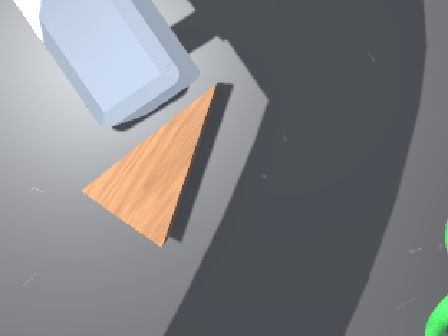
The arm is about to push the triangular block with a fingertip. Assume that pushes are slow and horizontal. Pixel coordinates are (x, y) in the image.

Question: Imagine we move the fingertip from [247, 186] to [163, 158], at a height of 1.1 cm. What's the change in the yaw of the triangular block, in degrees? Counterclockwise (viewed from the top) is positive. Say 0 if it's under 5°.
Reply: 33
